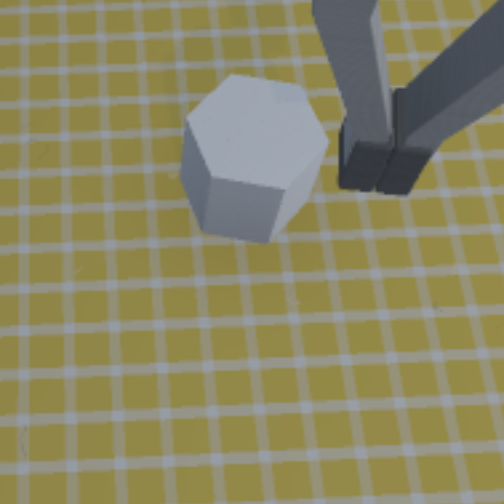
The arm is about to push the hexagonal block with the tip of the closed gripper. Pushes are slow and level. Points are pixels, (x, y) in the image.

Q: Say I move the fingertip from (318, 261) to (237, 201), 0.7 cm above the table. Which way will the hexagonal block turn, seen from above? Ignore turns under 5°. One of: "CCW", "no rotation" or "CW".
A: CW
